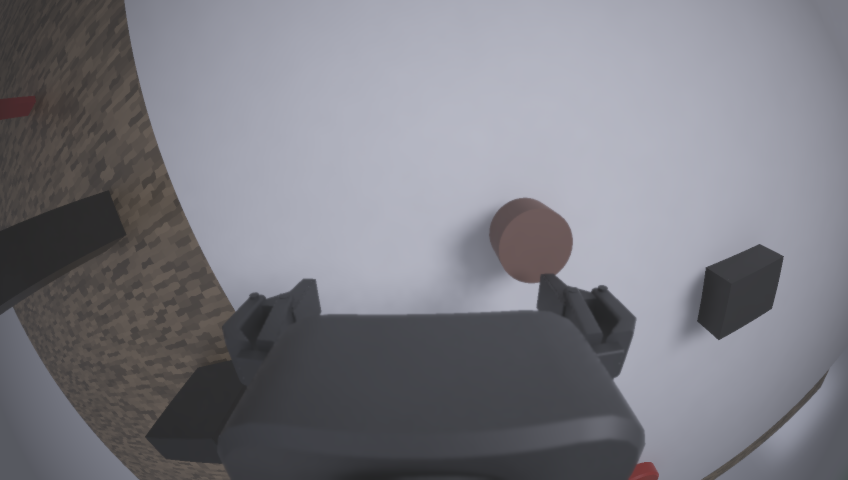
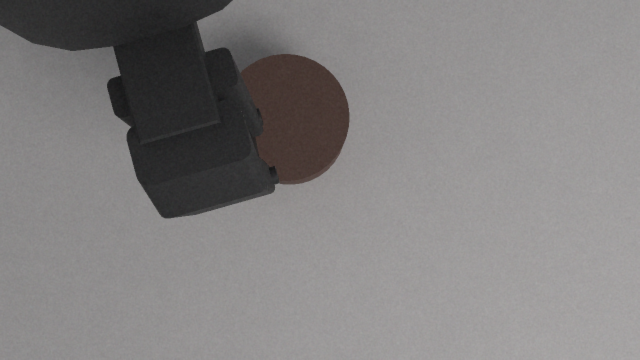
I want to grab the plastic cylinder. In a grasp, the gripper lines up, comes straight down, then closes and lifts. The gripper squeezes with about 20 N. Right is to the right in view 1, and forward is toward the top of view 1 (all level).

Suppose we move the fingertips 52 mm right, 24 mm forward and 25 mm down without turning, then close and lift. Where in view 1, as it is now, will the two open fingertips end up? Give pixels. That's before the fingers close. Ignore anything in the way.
[425, 234] and [611, 230]

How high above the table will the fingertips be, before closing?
15 mm

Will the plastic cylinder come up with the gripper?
Yes.
